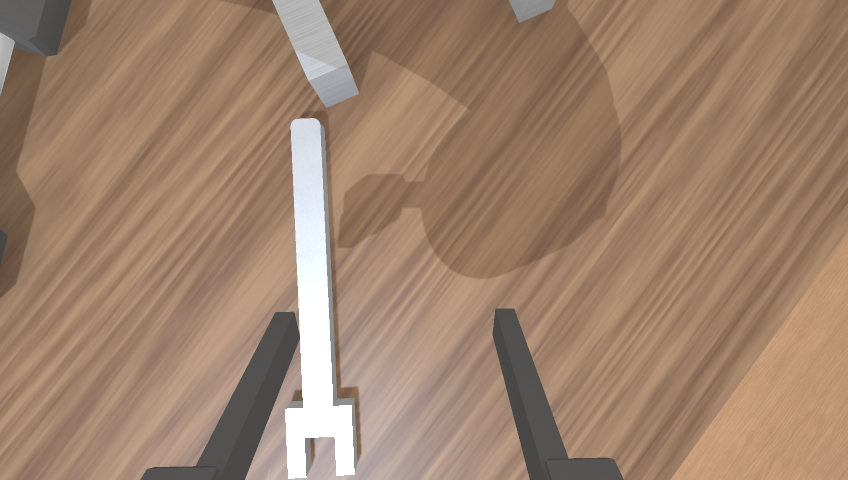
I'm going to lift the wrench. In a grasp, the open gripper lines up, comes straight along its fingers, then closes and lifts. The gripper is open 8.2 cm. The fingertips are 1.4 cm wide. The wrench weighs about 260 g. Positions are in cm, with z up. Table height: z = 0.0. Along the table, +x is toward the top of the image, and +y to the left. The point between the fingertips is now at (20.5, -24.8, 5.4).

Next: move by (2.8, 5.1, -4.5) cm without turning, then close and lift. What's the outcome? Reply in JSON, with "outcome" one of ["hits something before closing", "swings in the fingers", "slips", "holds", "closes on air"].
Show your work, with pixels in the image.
Open fingertips: (232, 253) and (383, 252)
Their height above the table: 0.8 cm
Way in: clear.
The fingers overlap it by 0.6 cm from their tips.
Width at the pads: 1.6 cm
Once gripped, the pads press on it about 5° from head-on.
Weight: about 260 g
Center of mass: (316, 311)
The pads can hold that.
Answer: {"outcome": "holds"}
